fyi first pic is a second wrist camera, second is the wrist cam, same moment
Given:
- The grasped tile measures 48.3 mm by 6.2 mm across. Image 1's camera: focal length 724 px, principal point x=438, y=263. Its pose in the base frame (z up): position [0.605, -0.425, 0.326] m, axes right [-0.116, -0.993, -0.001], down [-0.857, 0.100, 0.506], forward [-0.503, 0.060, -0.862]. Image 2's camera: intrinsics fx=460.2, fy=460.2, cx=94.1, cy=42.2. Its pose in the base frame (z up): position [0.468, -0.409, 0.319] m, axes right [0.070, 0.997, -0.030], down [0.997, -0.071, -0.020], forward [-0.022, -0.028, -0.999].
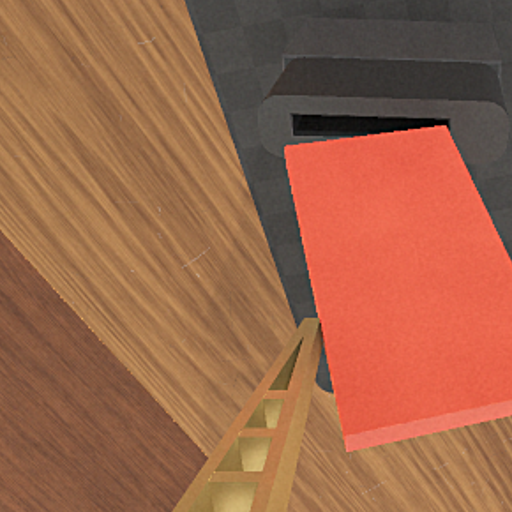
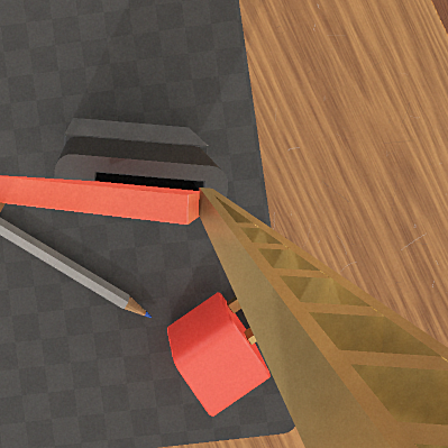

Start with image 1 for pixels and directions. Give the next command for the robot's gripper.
Tilt the grasped tile's tail end 19° to the left and 11° toward the viewer, pivoting on its tip. Then guide it straight in.
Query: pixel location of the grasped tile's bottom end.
x=366, y=143
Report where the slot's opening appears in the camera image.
x=370, y=127
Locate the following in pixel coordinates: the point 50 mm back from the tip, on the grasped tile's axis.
x=406, y=260
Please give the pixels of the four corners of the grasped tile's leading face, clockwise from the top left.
x=283, y=145, x=445, y=124, x=444, y=141, x=286, y=163
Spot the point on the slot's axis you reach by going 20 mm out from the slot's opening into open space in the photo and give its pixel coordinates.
x=365, y=151
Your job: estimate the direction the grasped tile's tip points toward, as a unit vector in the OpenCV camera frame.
[-0.27, -0.70, 0.67]
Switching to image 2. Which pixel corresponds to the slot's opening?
x=149, y=184
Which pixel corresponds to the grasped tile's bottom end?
x=152, y=194
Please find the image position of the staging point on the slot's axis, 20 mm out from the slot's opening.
x=153, y=199
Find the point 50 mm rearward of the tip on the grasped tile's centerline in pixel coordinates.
x=126, y=195
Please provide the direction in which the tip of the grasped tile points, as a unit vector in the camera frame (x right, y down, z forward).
[0.28, 0.29, 0.91]
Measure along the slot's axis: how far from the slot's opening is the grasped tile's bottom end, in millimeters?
13.6 mm
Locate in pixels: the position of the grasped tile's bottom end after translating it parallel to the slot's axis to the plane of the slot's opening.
x=149, y=185
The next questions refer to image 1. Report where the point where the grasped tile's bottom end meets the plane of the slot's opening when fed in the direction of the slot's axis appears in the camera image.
x=370, y=127
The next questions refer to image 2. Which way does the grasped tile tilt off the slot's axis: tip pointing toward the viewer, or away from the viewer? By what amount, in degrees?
away, 20°
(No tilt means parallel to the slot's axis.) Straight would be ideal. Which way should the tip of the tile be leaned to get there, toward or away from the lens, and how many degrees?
Toward the lens, 20°
